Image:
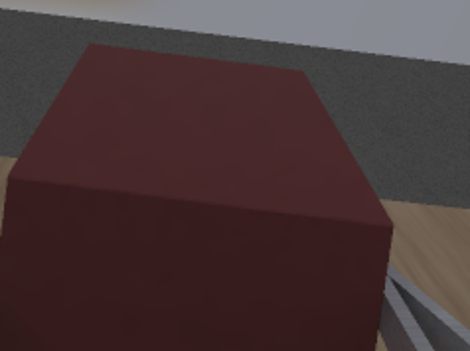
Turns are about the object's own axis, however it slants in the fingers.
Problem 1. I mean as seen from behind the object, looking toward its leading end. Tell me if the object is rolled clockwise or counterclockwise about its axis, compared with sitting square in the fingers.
clockwise
